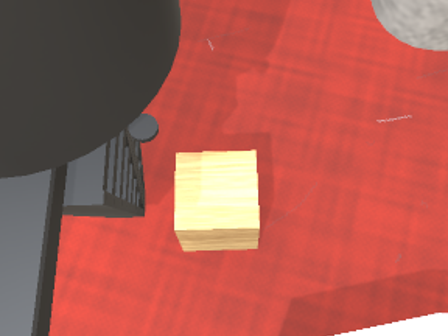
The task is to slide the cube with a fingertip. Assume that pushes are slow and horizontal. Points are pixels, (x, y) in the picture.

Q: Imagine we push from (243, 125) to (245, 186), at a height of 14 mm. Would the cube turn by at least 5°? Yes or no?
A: Yes

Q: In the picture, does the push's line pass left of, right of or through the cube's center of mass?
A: Right of it

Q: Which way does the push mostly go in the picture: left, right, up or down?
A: down
